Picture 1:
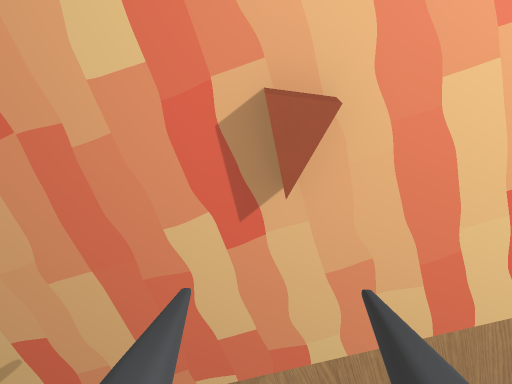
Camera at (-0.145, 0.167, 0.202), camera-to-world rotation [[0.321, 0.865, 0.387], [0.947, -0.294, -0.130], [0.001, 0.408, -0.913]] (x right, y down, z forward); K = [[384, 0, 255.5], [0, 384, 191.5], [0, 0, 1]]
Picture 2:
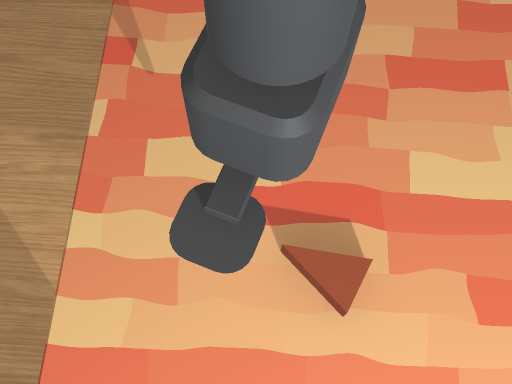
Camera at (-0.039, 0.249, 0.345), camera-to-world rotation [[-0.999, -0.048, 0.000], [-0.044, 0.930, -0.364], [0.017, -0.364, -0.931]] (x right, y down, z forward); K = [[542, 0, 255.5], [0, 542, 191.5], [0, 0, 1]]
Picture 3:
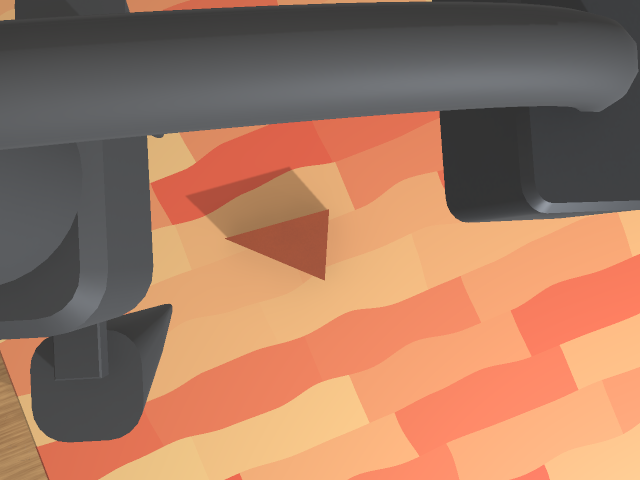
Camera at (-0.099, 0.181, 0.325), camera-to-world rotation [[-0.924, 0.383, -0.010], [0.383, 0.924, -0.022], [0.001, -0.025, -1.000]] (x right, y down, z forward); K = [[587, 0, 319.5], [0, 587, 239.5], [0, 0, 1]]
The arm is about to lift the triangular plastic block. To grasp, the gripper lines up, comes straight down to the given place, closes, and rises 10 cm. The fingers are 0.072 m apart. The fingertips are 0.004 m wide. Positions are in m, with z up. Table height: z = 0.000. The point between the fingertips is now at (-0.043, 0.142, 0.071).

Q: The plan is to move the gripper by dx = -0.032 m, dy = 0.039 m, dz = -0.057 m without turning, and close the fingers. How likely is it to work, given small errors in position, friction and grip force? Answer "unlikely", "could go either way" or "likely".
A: could go either way

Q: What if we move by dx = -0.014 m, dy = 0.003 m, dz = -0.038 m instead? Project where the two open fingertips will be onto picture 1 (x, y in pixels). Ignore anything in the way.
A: (197, 218) and (342, 219)

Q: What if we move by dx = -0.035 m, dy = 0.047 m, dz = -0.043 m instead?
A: (269, 150) and (421, 152)

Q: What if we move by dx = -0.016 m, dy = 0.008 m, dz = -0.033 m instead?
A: (203, 216) and (352, 217)

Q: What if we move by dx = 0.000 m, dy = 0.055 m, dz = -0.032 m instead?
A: (308, 218) and (458, 219)

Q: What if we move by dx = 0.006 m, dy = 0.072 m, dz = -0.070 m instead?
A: (331, 187) and (457, 189)

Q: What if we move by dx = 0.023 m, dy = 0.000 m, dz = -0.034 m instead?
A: (218, 282) and (354, 283)

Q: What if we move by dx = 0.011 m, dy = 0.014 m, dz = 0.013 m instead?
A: (230, 323) and (411, 325)
